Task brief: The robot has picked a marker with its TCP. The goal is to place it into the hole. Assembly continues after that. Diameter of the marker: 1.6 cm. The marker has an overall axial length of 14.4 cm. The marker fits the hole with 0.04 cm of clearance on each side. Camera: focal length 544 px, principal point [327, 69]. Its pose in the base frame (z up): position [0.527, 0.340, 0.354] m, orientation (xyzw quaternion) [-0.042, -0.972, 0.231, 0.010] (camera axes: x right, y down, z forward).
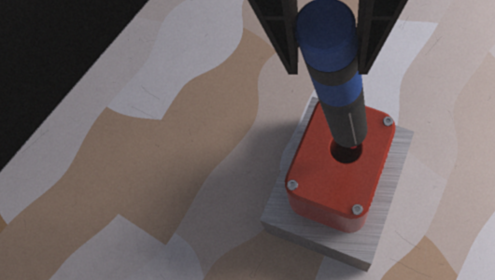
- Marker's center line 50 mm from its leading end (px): [347, 121]

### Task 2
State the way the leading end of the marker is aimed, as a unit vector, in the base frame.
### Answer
[-0.10, -0.10, -0.99]

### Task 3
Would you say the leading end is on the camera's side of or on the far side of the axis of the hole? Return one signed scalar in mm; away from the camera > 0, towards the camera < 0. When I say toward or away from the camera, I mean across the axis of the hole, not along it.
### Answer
-4.2

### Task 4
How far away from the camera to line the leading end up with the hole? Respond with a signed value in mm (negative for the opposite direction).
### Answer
+4.2

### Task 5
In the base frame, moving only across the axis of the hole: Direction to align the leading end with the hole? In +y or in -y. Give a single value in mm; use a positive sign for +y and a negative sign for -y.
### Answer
-4.9
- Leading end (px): [353, 147]
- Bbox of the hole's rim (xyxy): [329, 132, 361, 163]
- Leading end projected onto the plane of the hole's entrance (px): [352, 156]
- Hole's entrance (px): [345, 147]

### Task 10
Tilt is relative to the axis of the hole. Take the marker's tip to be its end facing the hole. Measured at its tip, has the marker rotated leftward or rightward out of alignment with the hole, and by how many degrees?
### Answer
Rightward, 5°

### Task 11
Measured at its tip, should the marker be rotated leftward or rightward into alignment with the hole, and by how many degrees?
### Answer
Leftward, 5°
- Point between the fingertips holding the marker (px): [327, 51]

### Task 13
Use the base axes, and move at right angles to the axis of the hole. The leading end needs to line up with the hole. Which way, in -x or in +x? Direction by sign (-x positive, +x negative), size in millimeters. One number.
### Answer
-3.0

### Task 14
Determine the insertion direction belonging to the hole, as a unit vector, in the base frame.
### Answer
[0.00, 0.00, -1.00]

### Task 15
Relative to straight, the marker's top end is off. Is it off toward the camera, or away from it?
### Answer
toward

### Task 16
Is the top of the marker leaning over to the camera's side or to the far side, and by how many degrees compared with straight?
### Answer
To the camera's side, 7 degrees.
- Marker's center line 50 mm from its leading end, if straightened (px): [358, 109]
